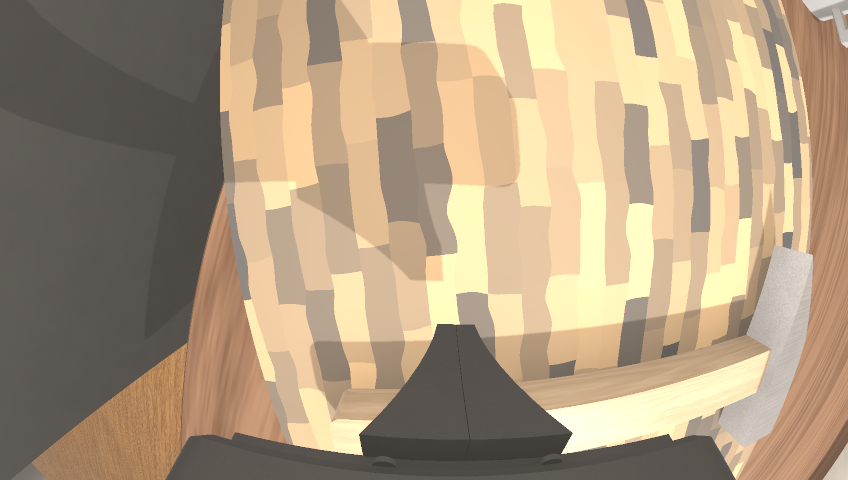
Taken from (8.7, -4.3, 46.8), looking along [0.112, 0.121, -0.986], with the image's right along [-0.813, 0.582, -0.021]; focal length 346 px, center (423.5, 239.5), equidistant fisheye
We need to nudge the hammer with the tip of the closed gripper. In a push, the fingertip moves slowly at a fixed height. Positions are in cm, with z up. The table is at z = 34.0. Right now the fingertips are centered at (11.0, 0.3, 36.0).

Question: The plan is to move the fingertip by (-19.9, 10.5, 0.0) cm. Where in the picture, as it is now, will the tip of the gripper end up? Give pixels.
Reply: (820, 247)

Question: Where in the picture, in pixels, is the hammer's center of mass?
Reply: (755, 370)

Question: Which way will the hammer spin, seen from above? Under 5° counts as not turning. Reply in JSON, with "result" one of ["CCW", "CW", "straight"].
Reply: {"result": "CW"}

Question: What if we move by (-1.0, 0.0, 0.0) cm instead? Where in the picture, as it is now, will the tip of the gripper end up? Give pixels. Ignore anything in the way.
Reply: (478, 320)
